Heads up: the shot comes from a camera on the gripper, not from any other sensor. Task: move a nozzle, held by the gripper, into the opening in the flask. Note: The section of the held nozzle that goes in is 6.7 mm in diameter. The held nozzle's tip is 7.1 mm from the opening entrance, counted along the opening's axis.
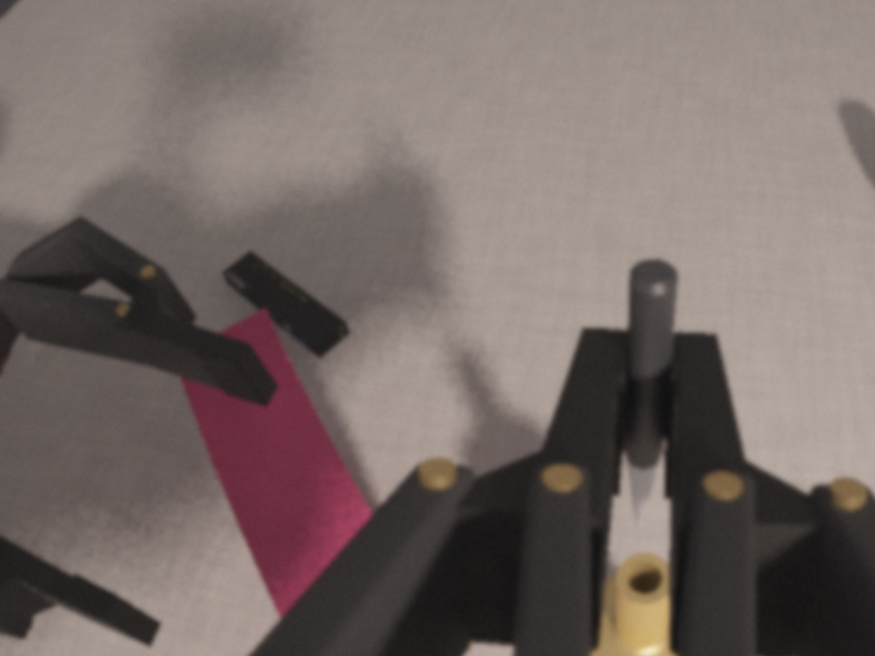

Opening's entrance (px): [644, 578]
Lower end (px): [638, 526]
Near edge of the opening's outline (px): [643, 594]
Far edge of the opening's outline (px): [645, 561]
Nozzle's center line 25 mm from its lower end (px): [642, 467]
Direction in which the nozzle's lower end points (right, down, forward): [-0.03, 0.65, 0.76]
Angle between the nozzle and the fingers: 65°
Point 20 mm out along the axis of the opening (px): [647, 537]
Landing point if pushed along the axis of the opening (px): [638, 540]
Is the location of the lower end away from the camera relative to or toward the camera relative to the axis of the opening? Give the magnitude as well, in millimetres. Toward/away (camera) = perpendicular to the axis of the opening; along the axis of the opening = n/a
Away, 8.9 mm
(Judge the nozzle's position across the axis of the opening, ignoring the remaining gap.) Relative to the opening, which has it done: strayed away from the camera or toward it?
away
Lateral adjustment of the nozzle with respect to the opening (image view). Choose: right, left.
Right
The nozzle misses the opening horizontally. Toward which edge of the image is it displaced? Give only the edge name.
left
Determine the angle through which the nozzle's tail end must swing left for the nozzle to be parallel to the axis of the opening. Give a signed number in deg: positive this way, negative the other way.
0
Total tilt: 0°
